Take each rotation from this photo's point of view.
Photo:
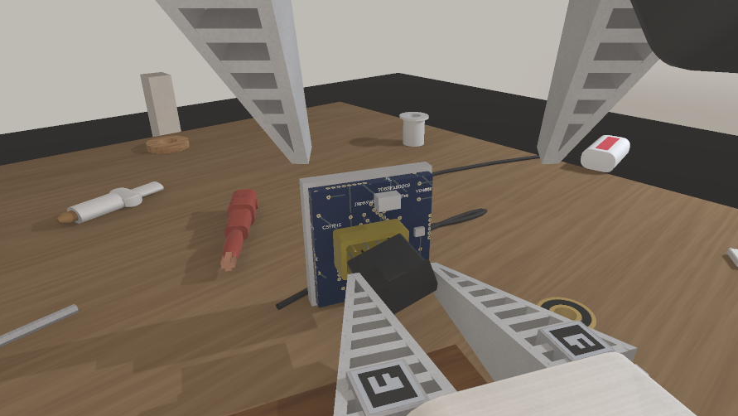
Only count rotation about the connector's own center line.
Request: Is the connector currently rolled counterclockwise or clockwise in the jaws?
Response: counterclockwise

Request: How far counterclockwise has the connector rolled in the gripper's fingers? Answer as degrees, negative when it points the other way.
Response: 25.3
